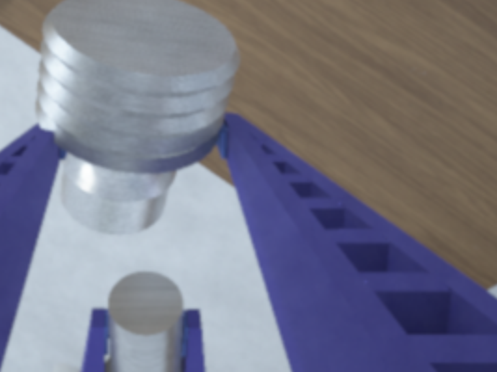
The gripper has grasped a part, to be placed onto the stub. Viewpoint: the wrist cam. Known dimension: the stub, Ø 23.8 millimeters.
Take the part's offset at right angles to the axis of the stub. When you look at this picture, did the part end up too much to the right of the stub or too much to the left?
left
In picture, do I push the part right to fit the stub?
Yes
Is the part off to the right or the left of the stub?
It's off to the left.
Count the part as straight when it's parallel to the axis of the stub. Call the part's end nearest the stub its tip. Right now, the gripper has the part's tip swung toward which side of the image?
Left
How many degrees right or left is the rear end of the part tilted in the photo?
10° right.
